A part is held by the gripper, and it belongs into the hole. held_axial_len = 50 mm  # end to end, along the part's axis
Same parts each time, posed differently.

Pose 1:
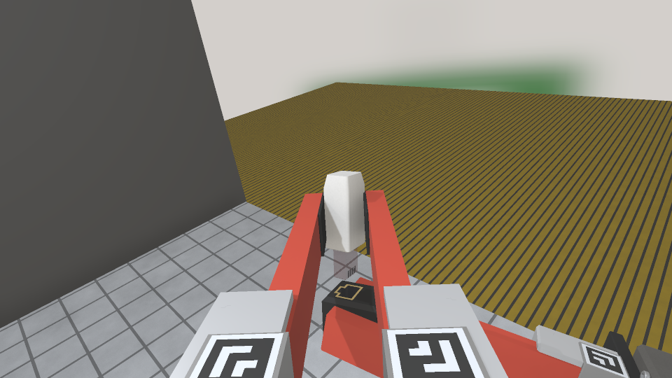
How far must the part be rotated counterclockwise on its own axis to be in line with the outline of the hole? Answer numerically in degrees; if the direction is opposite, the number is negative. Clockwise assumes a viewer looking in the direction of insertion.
7
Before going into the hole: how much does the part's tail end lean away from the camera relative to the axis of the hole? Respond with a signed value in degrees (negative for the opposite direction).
1
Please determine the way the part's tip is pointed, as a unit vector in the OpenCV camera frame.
[0.02, 0.98, 0.20]

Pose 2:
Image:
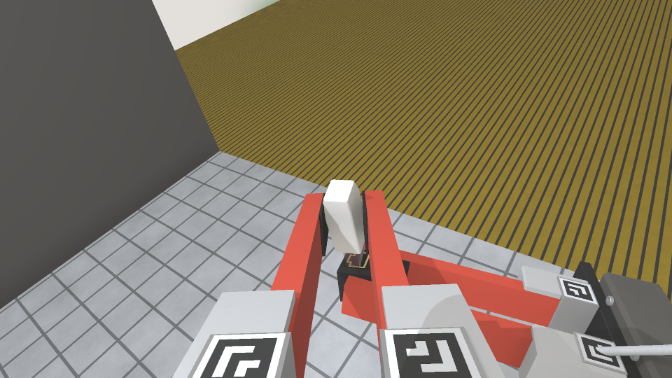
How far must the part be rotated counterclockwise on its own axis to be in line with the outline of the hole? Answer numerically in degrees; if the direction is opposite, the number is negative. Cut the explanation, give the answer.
0
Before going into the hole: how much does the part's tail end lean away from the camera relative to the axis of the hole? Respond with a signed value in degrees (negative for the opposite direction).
-18
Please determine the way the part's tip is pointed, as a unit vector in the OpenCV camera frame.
[0.19, 0.72, 0.67]

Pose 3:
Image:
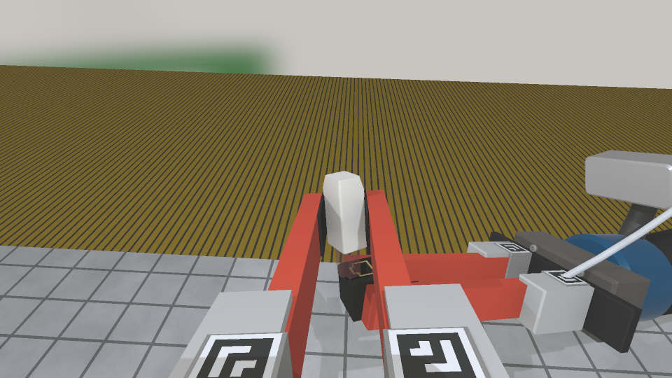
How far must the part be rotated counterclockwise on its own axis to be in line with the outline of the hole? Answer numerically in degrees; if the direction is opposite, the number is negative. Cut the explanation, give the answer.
-13
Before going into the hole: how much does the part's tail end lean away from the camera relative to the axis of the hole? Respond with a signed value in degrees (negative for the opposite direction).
0
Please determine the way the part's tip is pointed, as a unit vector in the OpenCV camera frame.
[0.08, 0.95, 0.29]

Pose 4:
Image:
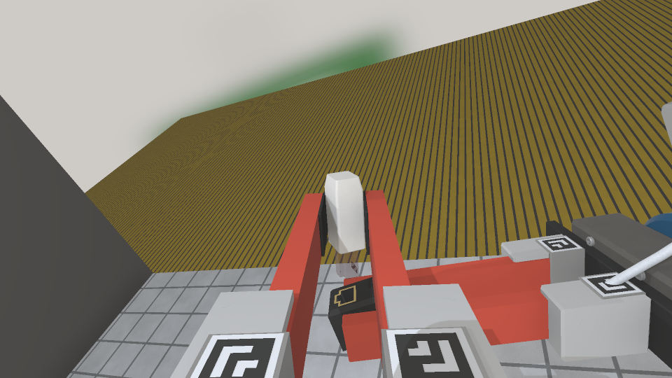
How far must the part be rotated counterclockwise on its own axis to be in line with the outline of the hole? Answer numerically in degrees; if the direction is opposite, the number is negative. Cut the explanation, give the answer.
-22
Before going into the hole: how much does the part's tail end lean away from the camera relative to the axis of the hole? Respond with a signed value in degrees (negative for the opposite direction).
-4
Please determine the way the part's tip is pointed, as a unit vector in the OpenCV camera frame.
[0.06, 0.96, 0.29]
